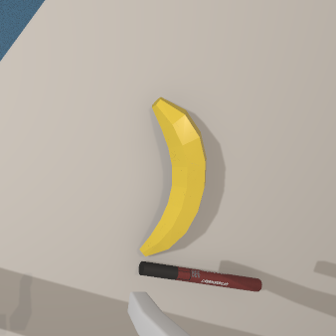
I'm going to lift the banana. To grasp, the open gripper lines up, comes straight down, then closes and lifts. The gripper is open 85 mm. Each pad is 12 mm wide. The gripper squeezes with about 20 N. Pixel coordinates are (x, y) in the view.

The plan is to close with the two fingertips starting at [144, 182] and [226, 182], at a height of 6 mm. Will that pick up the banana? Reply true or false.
true
